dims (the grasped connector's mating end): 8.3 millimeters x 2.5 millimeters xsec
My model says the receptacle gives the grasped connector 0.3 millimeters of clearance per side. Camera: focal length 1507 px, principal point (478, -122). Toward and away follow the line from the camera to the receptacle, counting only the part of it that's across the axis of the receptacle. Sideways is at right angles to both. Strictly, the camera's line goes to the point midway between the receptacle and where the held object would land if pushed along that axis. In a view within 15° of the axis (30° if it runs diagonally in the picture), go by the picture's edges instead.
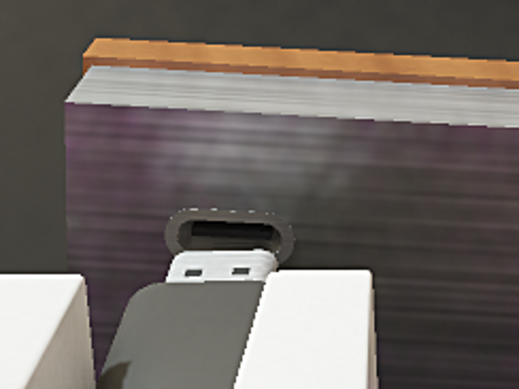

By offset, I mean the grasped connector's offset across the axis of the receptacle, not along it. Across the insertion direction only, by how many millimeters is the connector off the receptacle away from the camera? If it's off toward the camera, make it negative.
-1.4 mm
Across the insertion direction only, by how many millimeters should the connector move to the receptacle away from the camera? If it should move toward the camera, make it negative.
+1.4 mm
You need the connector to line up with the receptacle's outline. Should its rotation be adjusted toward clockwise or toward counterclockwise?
It should be adjusted toward clockwise.
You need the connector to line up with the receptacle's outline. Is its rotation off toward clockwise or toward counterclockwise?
It's off toward counterclockwise.
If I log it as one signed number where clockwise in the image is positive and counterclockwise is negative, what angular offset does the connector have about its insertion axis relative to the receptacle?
-5°
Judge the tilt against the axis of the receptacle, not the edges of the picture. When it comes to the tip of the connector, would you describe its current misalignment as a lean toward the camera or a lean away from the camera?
Toward
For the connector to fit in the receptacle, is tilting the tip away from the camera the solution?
Yes
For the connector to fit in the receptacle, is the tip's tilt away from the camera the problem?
No
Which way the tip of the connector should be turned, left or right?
It should be turned to the right.
